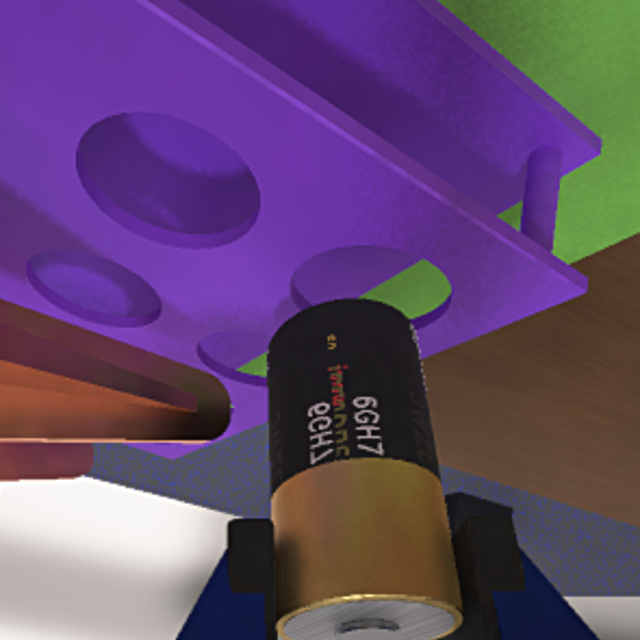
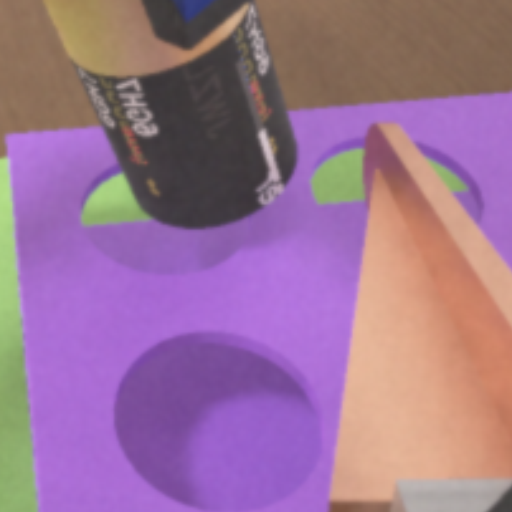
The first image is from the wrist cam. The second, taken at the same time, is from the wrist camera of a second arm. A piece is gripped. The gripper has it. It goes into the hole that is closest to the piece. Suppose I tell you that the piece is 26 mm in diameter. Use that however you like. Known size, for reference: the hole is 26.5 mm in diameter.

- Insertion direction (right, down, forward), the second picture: [0.01, 0.77, 0.64]
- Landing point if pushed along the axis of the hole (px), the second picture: [210, 200]
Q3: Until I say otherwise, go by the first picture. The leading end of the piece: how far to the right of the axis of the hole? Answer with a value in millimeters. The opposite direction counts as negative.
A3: -3.0
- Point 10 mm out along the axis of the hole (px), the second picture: [168, 163]
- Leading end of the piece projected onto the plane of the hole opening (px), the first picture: [346, 315]
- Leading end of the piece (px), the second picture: [213, 166]
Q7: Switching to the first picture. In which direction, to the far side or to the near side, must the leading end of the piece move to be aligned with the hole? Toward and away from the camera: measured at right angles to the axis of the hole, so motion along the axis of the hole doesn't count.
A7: Near side
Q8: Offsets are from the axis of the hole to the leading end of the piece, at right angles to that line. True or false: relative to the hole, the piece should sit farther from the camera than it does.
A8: False
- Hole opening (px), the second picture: [165, 210]
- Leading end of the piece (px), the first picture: [340, 352]
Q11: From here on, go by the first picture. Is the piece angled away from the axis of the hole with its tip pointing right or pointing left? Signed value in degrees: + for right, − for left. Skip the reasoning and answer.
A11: -12
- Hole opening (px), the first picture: [368, 295]
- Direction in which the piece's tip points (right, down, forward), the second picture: [0.34, 0.72, 0.61]
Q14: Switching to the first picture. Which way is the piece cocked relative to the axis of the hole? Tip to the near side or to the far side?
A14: Far side
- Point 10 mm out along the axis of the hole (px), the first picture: [358, 350]
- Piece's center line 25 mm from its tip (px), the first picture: [352, 475]
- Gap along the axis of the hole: 7.3 mm
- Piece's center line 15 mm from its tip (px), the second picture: [186, 93]
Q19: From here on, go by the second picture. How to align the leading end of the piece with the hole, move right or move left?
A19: Left
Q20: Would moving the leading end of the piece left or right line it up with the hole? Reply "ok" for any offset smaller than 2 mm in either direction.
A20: Left
